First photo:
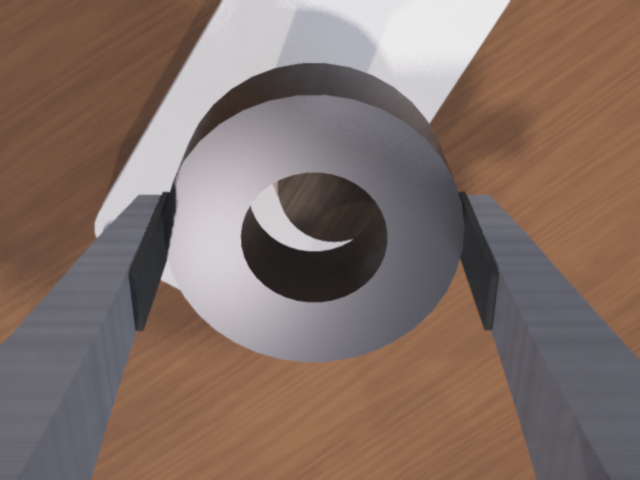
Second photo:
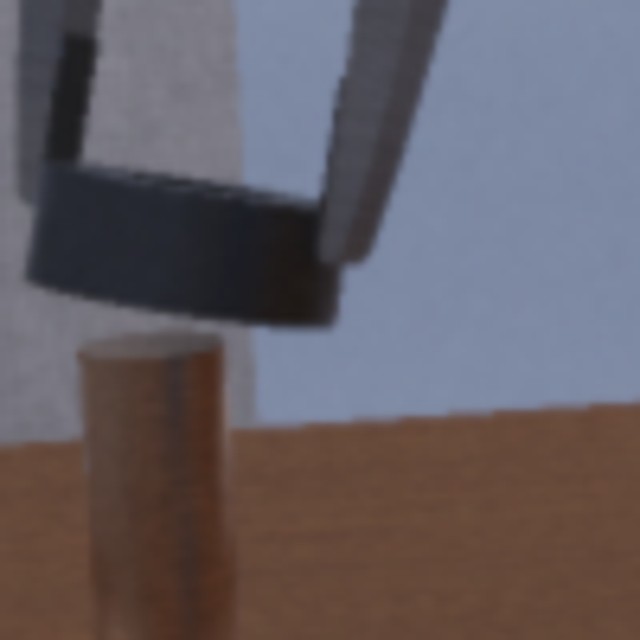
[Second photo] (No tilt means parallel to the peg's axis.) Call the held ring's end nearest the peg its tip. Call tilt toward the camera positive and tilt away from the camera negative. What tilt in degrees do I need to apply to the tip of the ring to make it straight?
-5°
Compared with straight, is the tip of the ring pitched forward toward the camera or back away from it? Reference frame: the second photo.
The tip is pitched forward toward the camera.
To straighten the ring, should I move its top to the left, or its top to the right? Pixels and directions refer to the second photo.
Top to the left
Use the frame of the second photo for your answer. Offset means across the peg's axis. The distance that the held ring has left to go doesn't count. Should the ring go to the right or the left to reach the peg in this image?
The left
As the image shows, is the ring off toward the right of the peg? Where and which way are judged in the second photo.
Yes
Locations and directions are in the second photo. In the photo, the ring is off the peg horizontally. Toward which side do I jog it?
The left side
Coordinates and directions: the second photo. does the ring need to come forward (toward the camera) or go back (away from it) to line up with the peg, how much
back, 3 mm
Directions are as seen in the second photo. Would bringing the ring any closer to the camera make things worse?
Yes
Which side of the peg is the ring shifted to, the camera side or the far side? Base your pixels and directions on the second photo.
The camera side, 3 mm.
